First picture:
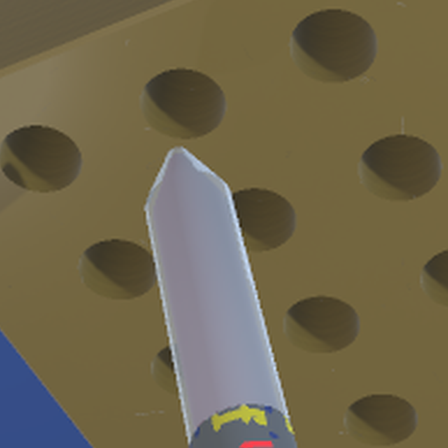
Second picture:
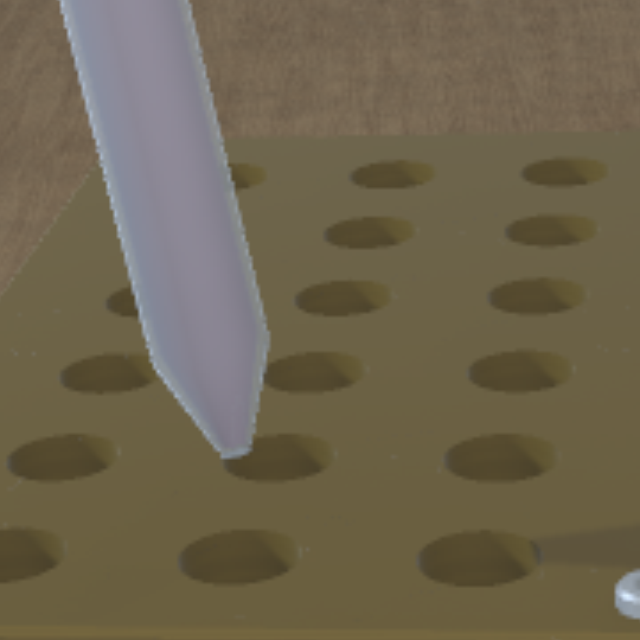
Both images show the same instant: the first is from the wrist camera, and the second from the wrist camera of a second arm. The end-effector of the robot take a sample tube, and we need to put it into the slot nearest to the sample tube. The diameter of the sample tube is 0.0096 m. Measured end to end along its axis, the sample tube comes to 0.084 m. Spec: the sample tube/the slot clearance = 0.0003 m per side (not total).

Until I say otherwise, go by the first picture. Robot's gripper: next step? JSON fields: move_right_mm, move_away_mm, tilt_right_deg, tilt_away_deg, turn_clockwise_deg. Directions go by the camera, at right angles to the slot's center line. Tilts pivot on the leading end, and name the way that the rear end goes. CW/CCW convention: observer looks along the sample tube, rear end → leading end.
{"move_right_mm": -0.2, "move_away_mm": -0.8, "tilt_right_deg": -13, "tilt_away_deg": 0, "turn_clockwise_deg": 0}
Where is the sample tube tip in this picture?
[177, 155]
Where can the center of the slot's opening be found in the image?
[183, 104]
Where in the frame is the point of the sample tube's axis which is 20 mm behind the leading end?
[204, 275]
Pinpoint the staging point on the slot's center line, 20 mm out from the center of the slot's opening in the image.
[169, 211]
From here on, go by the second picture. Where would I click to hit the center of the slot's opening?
[239, 556]
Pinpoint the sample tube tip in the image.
[236, 453]
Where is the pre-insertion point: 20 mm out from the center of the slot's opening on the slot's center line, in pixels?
[218, 329]
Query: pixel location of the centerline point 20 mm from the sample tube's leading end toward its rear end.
[176, 213]
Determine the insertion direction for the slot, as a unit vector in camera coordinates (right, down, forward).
[0.06, 0.89, 0.44]
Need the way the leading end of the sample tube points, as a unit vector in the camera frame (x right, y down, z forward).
[0.22, 0.93, 0.29]
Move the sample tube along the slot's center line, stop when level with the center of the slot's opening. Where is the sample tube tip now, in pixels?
[245, 552]
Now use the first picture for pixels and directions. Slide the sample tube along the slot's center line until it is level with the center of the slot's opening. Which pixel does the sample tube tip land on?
[183, 110]
